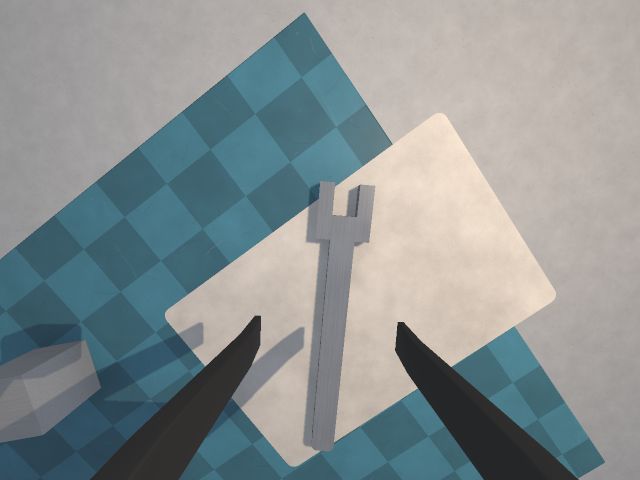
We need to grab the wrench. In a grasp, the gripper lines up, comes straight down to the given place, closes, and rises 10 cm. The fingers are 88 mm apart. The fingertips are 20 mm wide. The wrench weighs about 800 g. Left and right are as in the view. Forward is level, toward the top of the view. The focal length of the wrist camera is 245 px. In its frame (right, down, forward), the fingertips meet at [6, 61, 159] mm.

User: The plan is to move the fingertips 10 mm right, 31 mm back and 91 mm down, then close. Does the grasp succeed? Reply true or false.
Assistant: true

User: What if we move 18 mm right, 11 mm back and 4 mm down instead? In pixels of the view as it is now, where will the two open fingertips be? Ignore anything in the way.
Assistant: [289, 343] and [420, 348]

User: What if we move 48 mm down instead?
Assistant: [274, 302] and [378, 307]

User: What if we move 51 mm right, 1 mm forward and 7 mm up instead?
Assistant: [339, 334] and [480, 340]

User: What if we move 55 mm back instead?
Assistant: [263, 407] and [393, 413]
